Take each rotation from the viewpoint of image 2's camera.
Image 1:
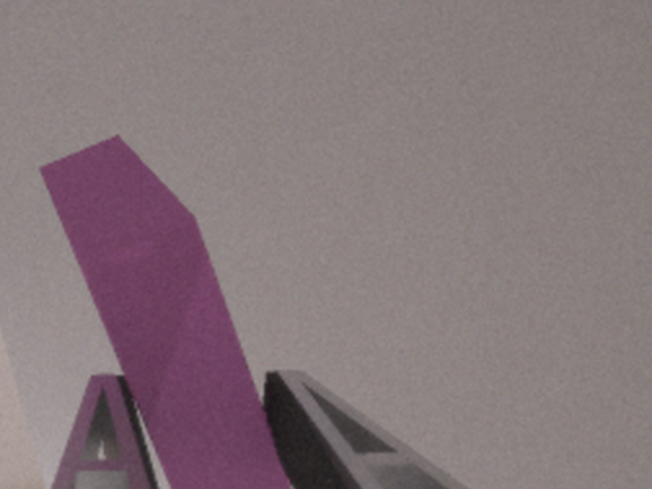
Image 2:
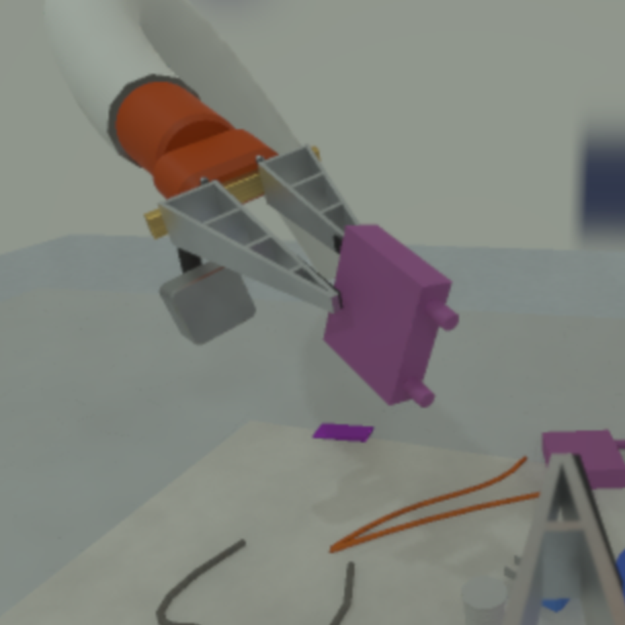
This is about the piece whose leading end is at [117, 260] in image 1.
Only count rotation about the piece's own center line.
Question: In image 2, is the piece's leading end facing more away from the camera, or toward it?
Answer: Toward
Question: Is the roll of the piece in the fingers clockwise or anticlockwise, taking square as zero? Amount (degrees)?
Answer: 21° clockwise
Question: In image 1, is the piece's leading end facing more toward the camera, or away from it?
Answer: Away
